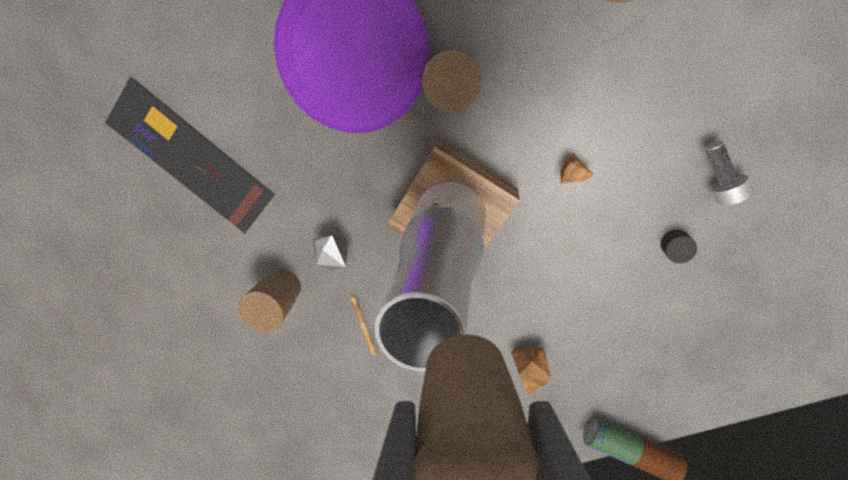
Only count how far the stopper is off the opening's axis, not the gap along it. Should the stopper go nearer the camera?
No
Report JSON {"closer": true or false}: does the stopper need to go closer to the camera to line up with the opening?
{"closer": false}
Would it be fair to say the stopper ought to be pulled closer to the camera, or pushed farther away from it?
pushed
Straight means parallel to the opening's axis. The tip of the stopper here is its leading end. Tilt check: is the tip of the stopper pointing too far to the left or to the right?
left
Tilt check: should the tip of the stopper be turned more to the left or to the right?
right
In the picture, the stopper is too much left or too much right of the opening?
Too much right
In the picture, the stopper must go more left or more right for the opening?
More left
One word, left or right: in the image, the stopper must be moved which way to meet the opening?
left
